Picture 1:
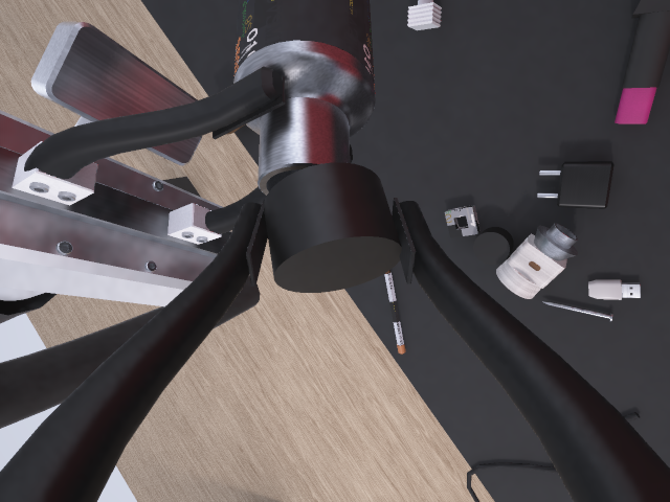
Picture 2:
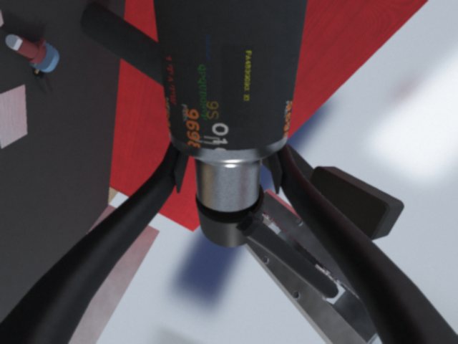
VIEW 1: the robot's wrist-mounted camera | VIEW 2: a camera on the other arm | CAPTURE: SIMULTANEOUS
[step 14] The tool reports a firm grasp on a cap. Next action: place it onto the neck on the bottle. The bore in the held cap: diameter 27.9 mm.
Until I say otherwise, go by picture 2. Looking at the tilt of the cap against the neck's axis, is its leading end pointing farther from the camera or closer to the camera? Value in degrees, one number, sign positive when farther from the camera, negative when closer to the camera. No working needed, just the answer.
-14
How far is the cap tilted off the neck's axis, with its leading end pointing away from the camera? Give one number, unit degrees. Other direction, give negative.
-14
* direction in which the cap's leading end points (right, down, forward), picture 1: [-0.20, -0.89, 0.42]
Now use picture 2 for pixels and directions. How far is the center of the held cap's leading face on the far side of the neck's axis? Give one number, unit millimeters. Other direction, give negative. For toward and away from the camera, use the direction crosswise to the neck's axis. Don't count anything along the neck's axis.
7.0
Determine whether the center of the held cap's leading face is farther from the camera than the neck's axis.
yes
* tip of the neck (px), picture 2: (227, 192)
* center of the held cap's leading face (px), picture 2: (229, 194)
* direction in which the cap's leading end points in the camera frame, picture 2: [-0.02, -0.71, -0.71]
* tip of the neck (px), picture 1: (304, 187)
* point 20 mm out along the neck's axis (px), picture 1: (304, 256)
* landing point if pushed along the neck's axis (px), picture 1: (323, 180)
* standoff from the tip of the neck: 6.1 mm
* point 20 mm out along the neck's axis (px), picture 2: (227, 227)
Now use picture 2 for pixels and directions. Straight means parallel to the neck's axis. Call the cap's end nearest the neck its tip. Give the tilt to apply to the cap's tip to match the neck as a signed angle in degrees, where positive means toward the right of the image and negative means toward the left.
+2°
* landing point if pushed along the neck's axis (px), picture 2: (230, 183)
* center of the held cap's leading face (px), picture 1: (323, 201)
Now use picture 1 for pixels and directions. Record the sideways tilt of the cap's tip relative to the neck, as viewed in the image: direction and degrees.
Left, 10°
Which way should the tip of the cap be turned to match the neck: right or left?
Right
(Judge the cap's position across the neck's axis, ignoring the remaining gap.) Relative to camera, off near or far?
Near
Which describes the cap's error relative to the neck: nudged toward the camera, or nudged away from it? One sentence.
It's nudged toward the camera.
